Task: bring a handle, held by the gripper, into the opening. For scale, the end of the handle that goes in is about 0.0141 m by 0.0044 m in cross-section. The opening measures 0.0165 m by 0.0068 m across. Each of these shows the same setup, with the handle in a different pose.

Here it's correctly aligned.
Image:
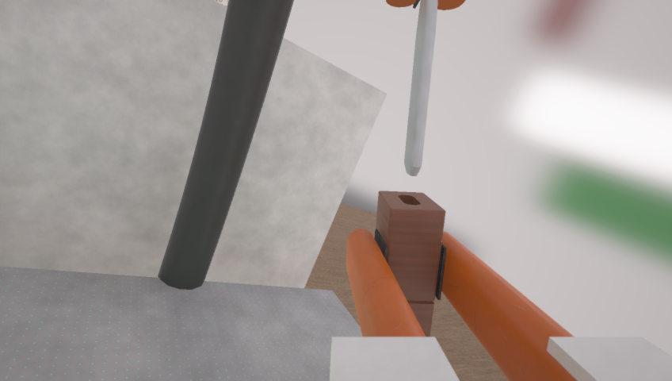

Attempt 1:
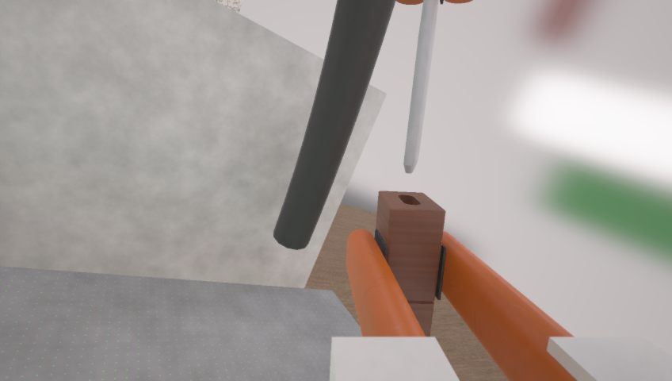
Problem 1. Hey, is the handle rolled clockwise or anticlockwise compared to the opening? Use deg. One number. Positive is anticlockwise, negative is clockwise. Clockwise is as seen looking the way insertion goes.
-23
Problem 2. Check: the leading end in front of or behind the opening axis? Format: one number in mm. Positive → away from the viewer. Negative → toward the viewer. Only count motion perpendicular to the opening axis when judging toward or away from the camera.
6
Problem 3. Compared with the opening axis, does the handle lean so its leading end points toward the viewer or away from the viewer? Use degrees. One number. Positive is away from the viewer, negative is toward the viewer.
7
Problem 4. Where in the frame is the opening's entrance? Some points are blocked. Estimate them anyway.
[408, 199]
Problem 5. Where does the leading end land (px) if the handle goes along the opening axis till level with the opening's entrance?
[407, 196]

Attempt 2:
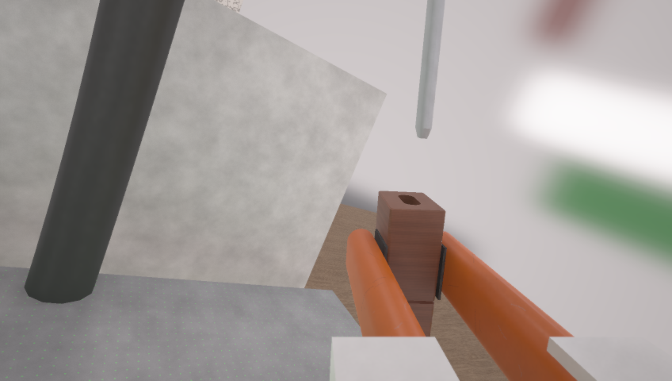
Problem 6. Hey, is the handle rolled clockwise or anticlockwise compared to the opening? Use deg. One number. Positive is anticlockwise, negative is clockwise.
-4
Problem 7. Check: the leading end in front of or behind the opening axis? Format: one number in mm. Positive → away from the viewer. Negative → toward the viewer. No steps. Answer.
5
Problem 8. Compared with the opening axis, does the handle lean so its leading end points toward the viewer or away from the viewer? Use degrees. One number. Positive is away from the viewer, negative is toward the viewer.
0
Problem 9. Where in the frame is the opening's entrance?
[408, 199]
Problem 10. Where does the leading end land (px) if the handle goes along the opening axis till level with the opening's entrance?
[415, 197]

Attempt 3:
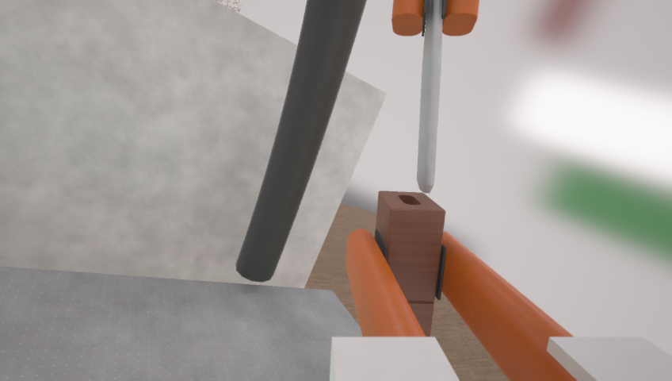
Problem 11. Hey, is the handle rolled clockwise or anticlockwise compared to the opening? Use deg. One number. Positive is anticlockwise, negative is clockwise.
0
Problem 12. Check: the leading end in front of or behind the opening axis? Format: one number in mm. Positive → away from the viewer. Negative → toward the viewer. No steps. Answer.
9
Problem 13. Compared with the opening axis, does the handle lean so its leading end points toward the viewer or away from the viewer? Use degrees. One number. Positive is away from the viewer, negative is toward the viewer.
1
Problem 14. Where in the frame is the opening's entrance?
[408, 199]
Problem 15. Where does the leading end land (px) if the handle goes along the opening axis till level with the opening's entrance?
[424, 196]

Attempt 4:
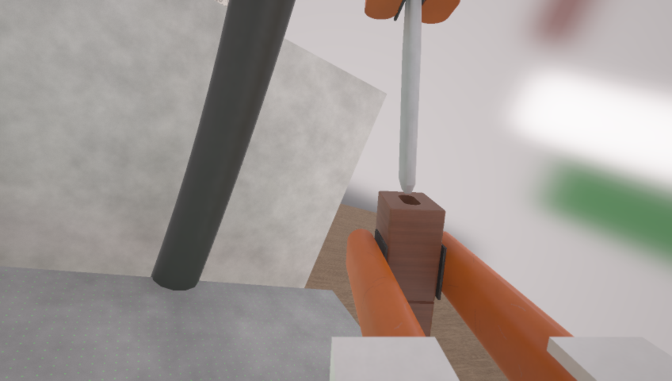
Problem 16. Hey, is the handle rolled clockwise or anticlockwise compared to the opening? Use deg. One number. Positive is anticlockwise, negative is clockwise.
-1
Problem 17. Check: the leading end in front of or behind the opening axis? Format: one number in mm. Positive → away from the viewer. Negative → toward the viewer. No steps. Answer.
-3
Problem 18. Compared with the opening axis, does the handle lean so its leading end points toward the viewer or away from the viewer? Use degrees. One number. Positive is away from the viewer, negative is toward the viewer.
4
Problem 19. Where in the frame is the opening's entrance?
[408, 199]
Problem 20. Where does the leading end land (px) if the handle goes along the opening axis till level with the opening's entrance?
[405, 201]

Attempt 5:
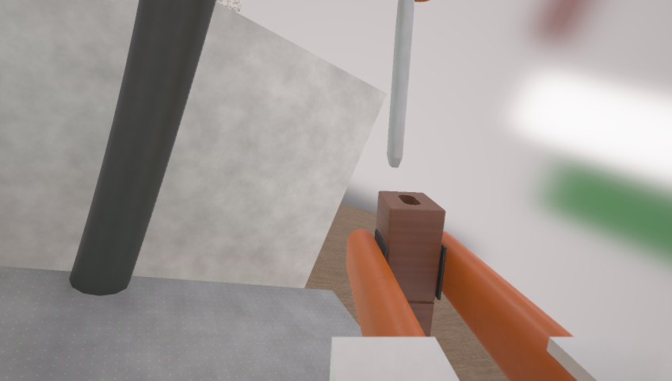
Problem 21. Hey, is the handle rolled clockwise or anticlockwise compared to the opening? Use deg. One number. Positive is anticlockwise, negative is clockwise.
-1
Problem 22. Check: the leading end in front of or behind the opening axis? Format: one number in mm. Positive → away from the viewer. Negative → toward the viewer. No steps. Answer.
-2
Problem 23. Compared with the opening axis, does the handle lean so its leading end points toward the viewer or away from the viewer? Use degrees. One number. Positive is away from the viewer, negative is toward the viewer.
0
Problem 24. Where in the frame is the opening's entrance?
[408, 199]
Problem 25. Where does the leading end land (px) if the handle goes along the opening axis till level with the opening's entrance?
[390, 198]

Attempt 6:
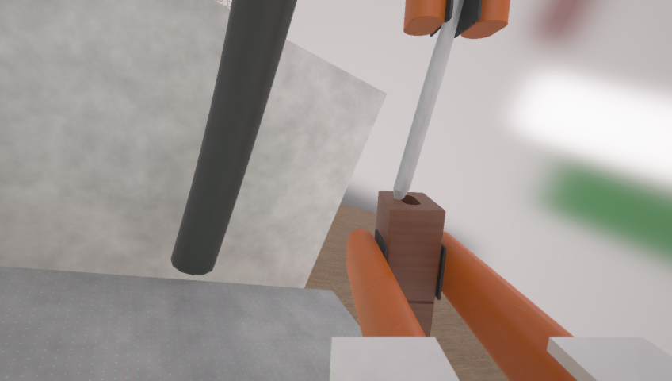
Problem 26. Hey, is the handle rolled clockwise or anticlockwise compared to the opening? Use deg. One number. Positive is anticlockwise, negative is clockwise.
-26
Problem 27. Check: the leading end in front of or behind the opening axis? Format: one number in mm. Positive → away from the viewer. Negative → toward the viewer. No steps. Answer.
-1
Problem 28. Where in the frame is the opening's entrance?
[408, 199]
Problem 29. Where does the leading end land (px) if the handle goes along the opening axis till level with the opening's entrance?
[398, 199]
